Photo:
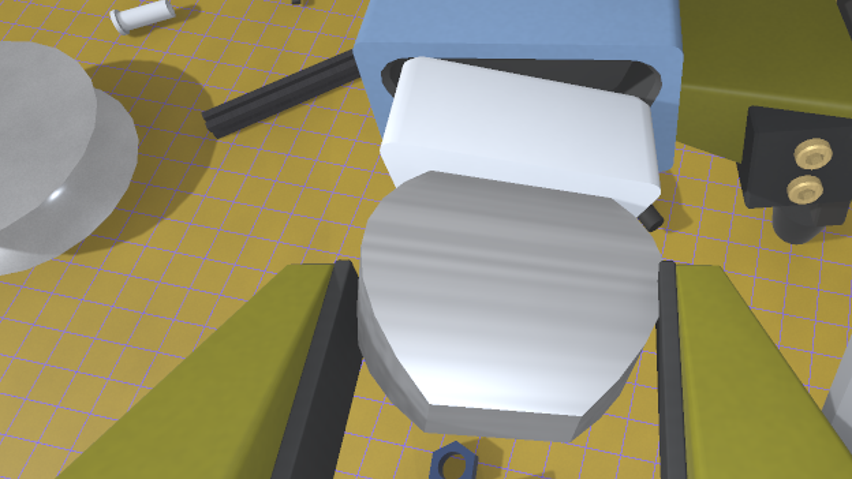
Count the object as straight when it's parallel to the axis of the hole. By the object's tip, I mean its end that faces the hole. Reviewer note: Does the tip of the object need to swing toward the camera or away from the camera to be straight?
The tip needs to swing 7° toward the camera.
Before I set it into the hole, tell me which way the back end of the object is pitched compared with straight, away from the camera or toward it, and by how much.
Toward the camera by 7°
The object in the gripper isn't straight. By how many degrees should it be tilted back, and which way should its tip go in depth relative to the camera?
7°, tip toward the camera
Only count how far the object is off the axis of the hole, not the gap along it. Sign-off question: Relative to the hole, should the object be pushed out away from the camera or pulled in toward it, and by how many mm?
Out away from the camera, 2.3 mm
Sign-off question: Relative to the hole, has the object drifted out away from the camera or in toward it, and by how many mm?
In toward the camera, 2.3 mm
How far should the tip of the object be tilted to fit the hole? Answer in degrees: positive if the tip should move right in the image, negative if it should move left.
+2°
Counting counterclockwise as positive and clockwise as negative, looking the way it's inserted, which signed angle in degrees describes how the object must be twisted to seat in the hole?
15°
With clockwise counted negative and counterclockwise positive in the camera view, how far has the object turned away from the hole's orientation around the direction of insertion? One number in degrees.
-15°
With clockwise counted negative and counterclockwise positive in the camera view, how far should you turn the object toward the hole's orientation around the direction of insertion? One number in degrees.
+15°
